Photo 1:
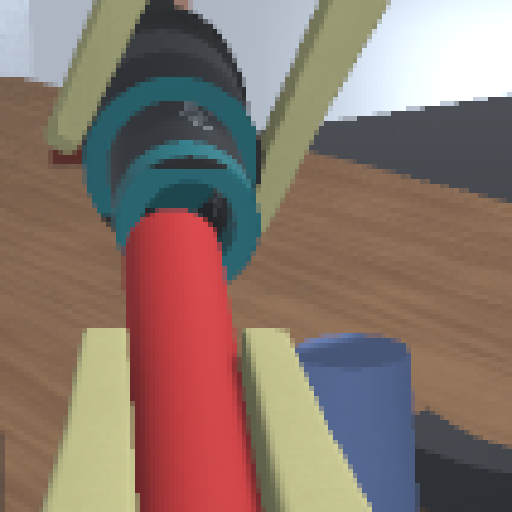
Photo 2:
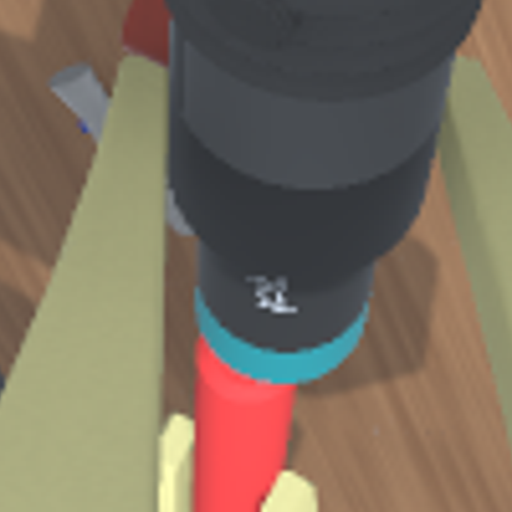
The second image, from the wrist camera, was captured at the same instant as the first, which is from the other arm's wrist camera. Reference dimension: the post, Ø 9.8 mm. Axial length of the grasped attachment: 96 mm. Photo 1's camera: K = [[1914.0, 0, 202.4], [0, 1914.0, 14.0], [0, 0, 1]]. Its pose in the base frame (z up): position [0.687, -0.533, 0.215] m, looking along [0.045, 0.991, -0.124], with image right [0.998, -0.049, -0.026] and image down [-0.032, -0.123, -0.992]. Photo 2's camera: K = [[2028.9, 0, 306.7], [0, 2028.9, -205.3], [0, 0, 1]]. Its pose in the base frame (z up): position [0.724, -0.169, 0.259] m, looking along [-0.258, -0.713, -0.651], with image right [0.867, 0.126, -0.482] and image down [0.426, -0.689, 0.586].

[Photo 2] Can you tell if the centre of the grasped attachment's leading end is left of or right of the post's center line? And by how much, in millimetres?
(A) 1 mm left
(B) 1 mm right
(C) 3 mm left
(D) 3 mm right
D
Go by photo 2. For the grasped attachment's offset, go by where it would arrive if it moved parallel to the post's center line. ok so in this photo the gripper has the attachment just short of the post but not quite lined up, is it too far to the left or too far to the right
too far to the right
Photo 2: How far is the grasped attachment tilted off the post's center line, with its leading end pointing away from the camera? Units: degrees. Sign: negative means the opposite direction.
-4.3
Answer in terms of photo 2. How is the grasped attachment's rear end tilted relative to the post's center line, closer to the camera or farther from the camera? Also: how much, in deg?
Farther, 4.3°
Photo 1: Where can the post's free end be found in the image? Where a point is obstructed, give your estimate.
(171, 250)
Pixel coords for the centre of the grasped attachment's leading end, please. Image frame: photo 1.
(188, 227)
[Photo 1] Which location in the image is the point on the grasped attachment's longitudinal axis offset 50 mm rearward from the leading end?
(161, 113)
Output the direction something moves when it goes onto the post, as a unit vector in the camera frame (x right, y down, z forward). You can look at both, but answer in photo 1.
[0.05, 0.26, -0.96]
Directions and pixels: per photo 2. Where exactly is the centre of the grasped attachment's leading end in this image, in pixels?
(280, 304)
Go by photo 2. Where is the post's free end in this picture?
(248, 347)
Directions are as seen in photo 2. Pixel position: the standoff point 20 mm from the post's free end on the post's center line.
(256, 259)
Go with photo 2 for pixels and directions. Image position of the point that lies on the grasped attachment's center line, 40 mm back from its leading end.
(310, 58)
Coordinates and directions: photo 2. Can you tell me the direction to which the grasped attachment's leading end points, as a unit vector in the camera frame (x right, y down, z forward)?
[-0.07, 0.66, 0.75]
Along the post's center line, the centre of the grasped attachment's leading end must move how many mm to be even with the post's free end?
10 mm
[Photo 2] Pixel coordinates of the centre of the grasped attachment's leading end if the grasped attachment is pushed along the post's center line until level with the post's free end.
(276, 346)
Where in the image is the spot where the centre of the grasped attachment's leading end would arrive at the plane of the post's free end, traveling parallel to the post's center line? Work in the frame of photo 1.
(192, 262)
